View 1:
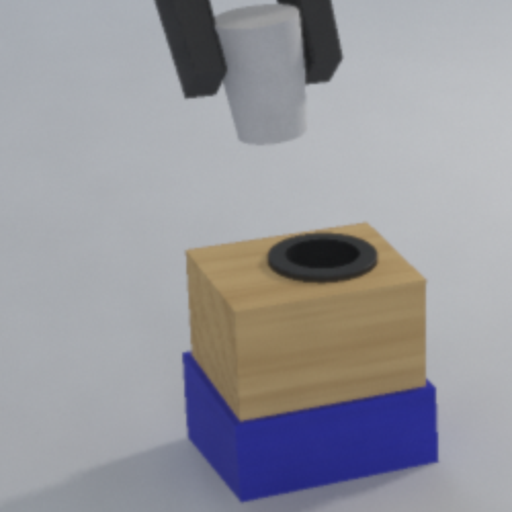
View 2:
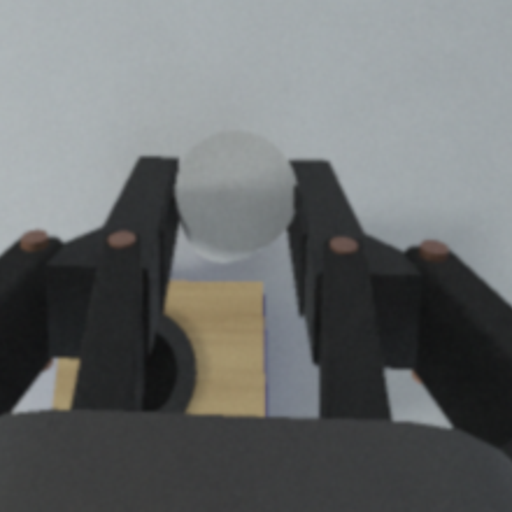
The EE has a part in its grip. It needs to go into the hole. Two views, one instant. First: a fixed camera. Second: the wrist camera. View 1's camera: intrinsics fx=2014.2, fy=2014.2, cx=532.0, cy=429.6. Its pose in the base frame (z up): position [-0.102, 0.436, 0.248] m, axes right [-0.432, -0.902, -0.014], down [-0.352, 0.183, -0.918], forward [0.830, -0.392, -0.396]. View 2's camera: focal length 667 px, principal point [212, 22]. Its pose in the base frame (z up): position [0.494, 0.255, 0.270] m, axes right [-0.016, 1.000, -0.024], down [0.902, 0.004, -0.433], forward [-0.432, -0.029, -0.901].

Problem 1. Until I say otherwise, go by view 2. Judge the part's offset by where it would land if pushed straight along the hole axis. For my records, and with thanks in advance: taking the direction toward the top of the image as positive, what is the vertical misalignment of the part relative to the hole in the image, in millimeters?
+31.3 mm
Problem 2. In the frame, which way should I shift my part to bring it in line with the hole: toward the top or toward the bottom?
bottom
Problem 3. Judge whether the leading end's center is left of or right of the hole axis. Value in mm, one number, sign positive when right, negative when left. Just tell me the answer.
27.1
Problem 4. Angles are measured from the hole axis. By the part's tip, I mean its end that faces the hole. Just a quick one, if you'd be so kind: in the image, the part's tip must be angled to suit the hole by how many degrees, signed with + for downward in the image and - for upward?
+4°
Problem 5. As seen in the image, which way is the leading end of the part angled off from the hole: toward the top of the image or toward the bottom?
top
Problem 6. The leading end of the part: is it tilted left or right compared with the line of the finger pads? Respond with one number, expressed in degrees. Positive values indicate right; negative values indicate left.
-5
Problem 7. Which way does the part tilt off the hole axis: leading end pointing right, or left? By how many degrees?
left, 5 degrees
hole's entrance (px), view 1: [322, 253]
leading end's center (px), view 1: [272, 133]
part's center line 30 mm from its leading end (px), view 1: [257, 35]
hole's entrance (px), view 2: [137, 371]
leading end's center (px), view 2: [222, 220]
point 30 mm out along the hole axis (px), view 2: [124, 363]
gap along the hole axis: 56.2 mm
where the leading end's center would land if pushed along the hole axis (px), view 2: [224, 265]
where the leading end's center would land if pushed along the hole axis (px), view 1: [278, 303]
